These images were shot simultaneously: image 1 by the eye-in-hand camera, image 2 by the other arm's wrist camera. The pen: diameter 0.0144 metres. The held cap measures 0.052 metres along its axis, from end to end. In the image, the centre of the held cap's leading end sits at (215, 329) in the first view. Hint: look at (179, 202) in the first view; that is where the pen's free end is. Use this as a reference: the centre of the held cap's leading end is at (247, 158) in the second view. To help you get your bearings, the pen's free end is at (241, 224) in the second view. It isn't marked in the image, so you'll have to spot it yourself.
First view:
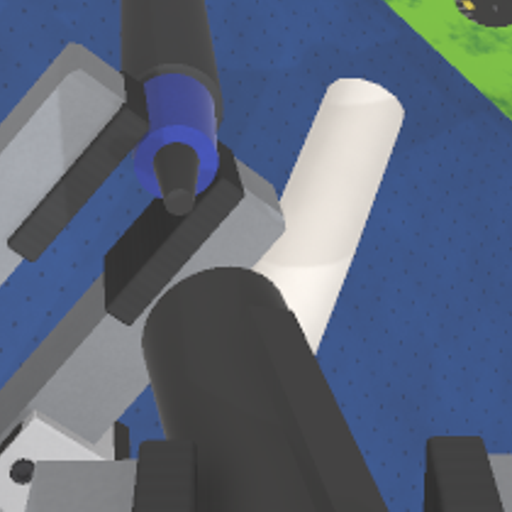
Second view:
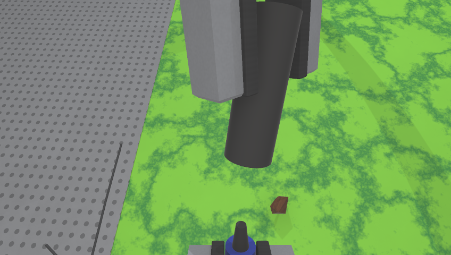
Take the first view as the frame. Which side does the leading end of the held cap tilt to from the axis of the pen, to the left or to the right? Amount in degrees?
9° left

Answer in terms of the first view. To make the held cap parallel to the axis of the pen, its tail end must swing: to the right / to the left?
Left

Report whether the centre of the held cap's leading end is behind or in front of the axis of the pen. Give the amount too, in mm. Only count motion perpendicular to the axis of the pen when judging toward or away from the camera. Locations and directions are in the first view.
0.2 mm in front

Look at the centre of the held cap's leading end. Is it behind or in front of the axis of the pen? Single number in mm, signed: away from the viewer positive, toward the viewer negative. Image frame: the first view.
-0.2

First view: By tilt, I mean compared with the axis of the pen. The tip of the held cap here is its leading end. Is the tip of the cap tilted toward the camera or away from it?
toward
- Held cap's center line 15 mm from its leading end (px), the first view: (248, 420)
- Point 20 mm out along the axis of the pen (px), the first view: (186, 286)
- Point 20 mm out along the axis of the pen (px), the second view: (242, 182)
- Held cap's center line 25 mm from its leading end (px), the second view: (259, 92)
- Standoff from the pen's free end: 29.3 mm
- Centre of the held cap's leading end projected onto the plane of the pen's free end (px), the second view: (245, 220)
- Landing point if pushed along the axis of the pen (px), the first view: (199, 198)

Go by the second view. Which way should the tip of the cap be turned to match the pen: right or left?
Right
